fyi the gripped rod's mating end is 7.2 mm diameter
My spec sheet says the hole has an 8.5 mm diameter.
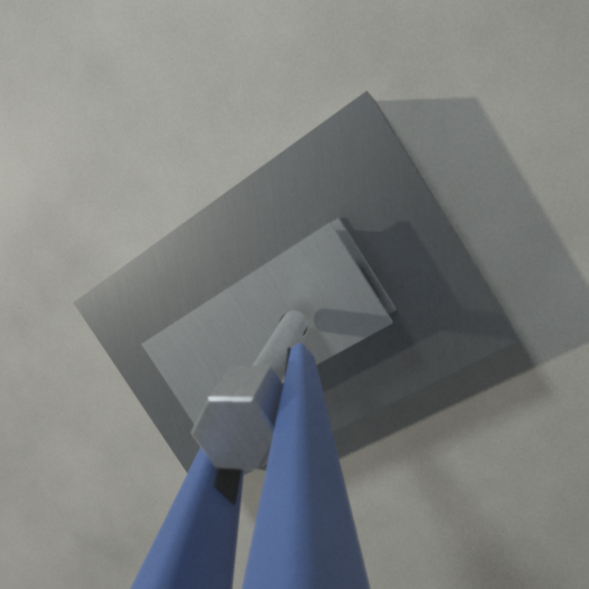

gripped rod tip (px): [294, 322]
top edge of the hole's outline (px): [293, 312]
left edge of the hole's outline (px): [279, 325]
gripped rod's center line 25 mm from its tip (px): [278, 352]
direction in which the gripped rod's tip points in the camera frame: [0.16, -0.24, 0.96]
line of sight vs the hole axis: 21.8°
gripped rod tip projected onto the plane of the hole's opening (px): [299, 317]
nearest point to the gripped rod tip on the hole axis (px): [288, 332]
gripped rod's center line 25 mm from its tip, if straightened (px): [269, 350]
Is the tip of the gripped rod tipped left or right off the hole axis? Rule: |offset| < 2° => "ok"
left
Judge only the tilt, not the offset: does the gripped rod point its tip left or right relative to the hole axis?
left
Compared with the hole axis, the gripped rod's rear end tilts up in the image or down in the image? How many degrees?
0.7° down
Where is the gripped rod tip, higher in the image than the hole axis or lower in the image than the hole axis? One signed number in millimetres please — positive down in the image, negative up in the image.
-2.9
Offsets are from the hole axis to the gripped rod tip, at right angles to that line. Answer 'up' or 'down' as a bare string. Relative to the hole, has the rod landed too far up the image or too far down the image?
up
